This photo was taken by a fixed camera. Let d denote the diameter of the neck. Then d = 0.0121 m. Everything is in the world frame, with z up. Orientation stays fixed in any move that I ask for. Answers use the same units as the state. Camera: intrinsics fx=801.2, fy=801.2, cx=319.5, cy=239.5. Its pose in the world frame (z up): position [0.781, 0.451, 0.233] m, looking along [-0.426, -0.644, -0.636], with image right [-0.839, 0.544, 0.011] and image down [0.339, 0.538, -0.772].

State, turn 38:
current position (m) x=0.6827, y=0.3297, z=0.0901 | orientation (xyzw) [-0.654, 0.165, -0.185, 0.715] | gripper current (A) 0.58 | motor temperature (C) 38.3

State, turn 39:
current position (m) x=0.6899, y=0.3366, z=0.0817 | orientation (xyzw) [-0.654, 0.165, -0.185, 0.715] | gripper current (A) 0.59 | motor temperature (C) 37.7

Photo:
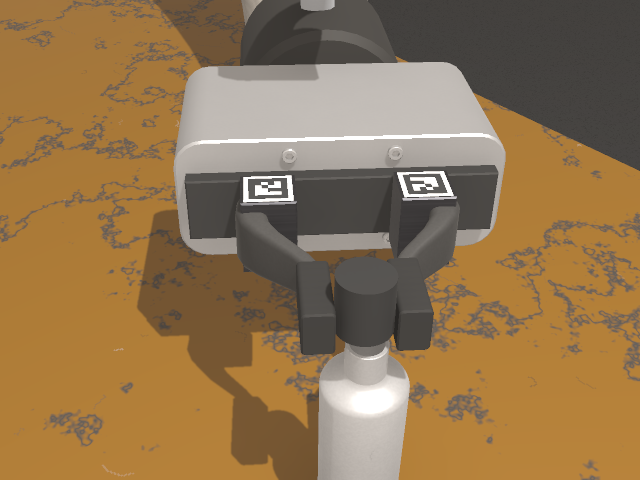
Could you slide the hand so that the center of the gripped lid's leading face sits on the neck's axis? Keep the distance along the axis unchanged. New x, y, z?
x=0.6894, y=0.3380, z=0.0817
